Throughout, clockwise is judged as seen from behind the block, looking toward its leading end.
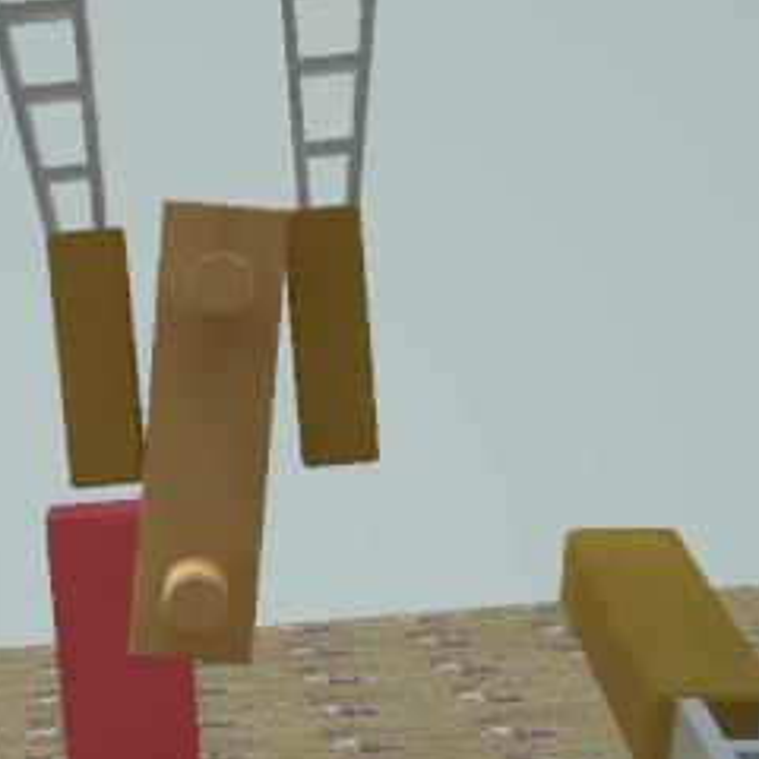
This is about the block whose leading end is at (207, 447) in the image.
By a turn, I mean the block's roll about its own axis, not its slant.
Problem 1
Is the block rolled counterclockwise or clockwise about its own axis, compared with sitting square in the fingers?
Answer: Counterclockwise

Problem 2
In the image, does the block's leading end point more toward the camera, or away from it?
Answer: Toward

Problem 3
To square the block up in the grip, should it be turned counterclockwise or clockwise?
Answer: Clockwise
